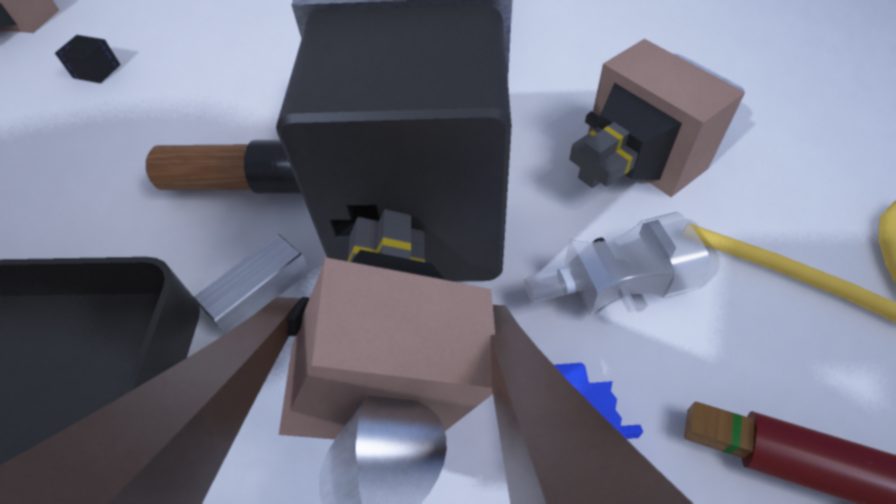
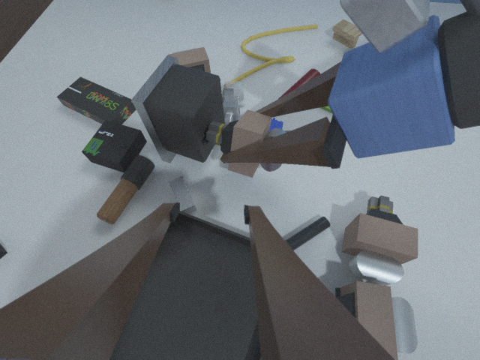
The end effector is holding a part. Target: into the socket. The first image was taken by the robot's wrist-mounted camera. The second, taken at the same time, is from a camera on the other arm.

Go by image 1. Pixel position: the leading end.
(387, 231)
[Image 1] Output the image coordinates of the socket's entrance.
(368, 228)
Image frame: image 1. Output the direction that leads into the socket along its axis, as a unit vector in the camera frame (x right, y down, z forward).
[0.01, -0.81, 0.58]
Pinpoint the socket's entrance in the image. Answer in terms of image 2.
(207, 135)
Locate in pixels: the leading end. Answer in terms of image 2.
(210, 131)
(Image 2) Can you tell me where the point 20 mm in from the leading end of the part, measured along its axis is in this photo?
(228, 137)
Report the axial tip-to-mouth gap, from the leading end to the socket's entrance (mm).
1
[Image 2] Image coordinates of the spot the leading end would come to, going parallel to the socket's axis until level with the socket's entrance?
(209, 131)
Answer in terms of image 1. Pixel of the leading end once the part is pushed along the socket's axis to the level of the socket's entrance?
(387, 230)
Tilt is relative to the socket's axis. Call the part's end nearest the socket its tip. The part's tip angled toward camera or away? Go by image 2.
toward
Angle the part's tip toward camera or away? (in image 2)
away
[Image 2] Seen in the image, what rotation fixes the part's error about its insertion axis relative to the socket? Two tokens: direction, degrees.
anticlockwise 25
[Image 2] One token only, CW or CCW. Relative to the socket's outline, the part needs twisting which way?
CCW
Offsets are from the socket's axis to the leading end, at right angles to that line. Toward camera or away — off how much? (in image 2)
4 mm away from the camera.
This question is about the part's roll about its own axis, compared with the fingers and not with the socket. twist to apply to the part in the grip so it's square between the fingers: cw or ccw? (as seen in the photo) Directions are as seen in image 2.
ccw
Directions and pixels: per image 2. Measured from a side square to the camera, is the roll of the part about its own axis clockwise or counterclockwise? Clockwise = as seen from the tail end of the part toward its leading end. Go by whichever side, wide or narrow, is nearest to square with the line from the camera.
counterclockwise
